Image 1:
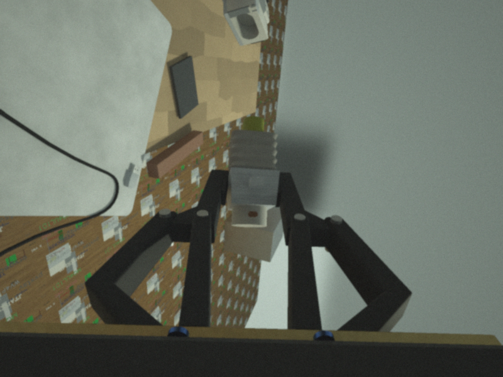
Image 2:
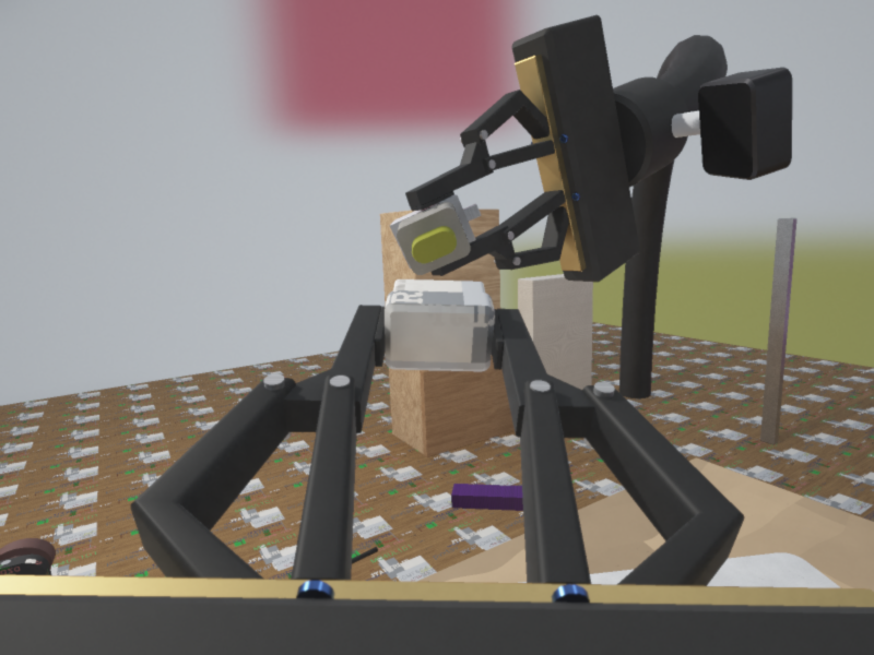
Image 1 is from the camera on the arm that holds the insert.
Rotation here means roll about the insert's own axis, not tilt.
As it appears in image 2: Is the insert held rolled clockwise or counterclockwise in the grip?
counterclockwise
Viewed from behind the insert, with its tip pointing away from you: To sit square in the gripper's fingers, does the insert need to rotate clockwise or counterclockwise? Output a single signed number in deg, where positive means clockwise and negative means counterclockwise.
-6
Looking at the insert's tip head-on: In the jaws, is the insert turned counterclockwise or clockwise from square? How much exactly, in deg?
6° counterclockwise
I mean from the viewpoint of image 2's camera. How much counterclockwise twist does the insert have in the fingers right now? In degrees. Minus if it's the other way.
6
